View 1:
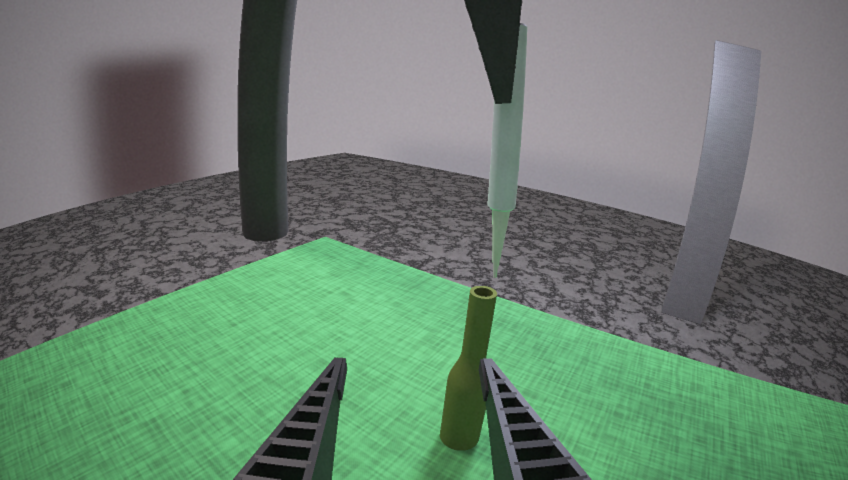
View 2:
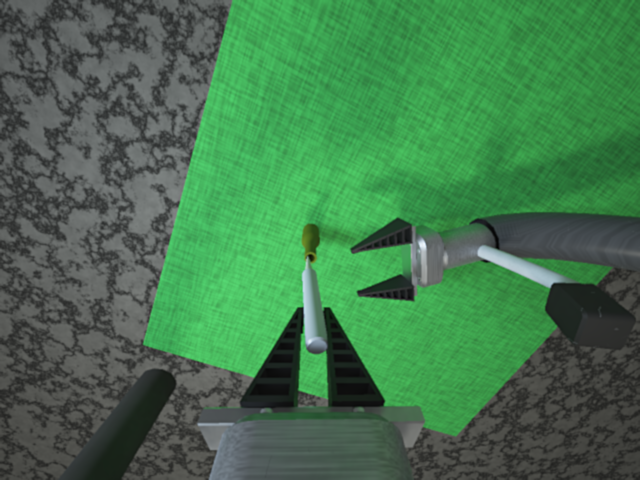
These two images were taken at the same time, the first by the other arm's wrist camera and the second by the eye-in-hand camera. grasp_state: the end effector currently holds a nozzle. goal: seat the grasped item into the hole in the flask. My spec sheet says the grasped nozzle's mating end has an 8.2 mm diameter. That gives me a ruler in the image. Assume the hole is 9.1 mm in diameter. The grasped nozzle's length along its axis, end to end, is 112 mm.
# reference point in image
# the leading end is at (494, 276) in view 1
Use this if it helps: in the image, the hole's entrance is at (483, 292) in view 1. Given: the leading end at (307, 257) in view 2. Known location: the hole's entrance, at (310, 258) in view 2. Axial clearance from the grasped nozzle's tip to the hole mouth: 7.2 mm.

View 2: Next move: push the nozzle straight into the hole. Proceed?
No. Swing the nozzle's rear end 4° left and 2° to the near side, pivoting on its leading end. Move the nozzle 2.8 mm right and 4.1 mm to the far side. Then slide it straight in.
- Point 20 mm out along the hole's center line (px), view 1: (489, 252)
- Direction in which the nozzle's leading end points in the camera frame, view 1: [-0.02, 0.91, 0.40]
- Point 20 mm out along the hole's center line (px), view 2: (310, 266)
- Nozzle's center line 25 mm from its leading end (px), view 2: (309, 269)
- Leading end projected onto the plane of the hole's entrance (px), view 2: (307, 254)
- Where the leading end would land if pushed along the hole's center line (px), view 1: (492, 290)
